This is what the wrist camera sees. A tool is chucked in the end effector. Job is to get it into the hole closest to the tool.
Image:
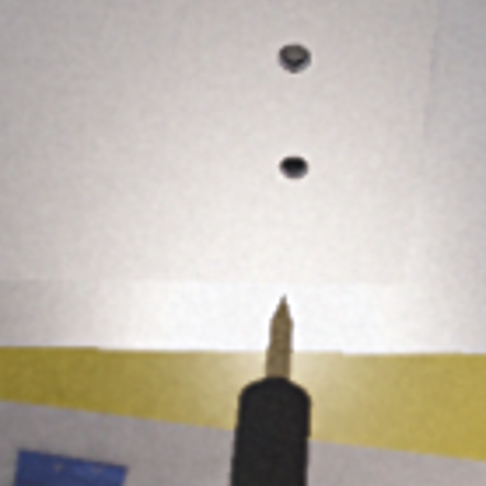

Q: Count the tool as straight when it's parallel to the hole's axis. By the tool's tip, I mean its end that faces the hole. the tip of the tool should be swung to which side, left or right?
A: left

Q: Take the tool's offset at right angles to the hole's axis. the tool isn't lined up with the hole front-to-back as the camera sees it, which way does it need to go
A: forward, toward the camera

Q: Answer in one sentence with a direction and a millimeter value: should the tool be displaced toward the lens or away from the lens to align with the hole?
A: It should be displaced 3.1 mm toward the lens.

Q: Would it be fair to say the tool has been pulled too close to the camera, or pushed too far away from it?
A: pushed
